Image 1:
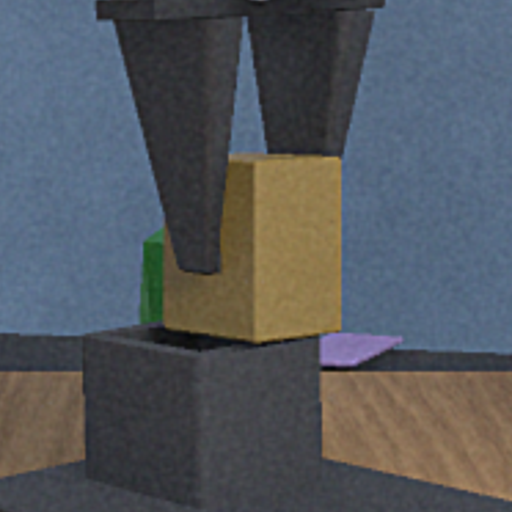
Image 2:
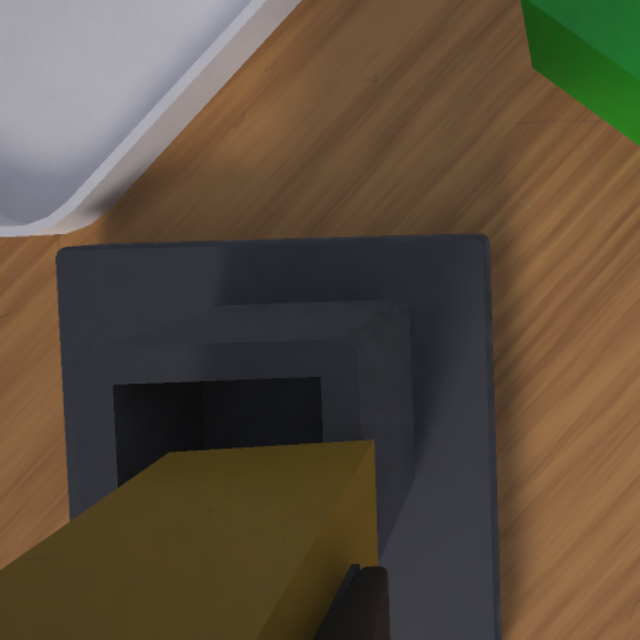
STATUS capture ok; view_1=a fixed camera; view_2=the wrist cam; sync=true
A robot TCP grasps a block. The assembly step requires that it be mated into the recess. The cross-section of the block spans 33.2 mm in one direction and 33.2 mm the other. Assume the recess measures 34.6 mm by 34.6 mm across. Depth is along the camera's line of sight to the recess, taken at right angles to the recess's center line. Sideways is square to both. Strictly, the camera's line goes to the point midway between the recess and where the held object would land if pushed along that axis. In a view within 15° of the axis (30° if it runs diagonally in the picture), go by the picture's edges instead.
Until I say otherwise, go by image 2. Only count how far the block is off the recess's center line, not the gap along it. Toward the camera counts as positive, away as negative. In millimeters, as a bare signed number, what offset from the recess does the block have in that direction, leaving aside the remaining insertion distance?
-0.7
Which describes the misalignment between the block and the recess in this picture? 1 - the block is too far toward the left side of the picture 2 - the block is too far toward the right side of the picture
2
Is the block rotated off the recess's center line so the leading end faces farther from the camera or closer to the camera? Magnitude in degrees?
2.6 degrees farther
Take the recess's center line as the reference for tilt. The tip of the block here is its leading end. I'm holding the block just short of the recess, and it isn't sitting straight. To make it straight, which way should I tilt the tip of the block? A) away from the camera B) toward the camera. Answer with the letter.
B
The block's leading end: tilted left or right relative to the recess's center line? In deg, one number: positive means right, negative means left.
-1.2
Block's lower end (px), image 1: (252, 331)
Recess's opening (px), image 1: (199, 335)
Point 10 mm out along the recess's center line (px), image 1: (198, 299)
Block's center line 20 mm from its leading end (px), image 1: (251, 258)
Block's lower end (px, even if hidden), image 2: (278, 541)
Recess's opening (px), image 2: (222, 480)
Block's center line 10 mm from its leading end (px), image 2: (251, 579)
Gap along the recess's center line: 1.2 mm
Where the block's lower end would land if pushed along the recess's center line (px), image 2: (281, 536)
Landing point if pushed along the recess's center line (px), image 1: (252, 335)
